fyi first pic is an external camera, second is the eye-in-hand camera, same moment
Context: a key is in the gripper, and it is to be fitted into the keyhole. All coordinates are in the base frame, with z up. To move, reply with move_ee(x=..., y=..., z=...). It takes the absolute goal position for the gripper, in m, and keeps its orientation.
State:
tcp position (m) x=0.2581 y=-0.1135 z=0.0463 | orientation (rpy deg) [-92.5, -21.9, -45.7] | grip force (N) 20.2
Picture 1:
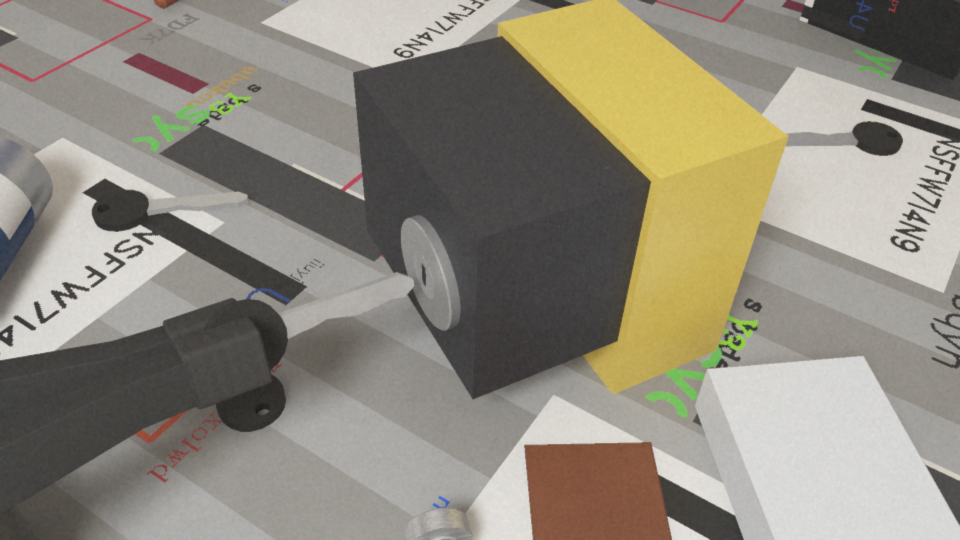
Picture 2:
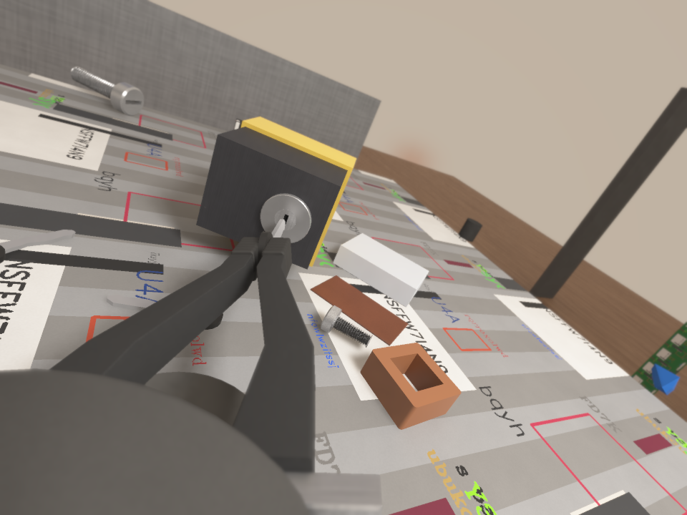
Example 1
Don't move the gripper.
move_ee(x=0.2581, y=-0.1135, z=0.0463)
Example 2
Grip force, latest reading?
20.2 N
